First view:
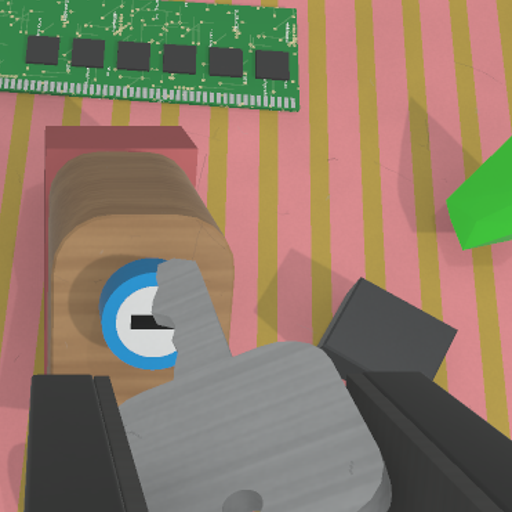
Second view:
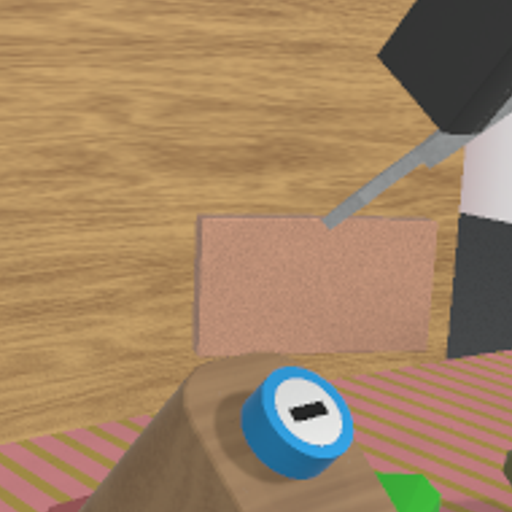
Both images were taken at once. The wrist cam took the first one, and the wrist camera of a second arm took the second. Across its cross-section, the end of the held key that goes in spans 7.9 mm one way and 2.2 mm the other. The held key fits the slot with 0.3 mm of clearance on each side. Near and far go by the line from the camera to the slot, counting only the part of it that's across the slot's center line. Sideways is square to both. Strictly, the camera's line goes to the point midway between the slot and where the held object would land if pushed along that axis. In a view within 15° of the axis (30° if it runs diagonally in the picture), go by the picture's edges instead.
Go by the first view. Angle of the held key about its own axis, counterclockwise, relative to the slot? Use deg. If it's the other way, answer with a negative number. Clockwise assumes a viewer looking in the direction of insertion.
26

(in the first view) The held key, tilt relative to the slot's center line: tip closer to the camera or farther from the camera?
closer

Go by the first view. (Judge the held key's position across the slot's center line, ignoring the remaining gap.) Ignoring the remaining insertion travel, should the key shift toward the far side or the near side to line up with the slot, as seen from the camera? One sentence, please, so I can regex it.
It should shift toward the far side.

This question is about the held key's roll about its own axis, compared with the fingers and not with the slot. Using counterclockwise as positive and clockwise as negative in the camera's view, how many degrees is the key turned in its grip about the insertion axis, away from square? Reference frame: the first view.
+26°

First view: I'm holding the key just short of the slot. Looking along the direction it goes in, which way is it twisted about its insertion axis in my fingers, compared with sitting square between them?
Counterclockwise

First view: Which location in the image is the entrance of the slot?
(154, 322)

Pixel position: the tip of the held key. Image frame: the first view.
(168, 267)

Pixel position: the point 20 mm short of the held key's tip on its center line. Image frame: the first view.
(194, 347)

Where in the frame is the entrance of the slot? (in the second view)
(308, 411)

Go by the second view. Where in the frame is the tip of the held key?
(328, 222)

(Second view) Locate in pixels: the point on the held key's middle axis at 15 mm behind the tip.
(390, 176)

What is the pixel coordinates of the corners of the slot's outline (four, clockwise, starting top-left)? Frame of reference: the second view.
(287, 409), (321, 400), (329, 413), (295, 422)

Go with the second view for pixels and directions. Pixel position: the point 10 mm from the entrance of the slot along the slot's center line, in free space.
(340, 380)

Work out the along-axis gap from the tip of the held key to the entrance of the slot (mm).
27.6

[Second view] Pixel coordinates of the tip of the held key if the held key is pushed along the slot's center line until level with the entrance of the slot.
(244, 318)

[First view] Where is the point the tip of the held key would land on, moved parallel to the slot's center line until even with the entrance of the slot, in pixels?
(146, 211)

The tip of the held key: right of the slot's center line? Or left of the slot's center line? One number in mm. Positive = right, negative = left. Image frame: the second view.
-19.6

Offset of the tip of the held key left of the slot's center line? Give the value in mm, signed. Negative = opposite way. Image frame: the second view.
19.6
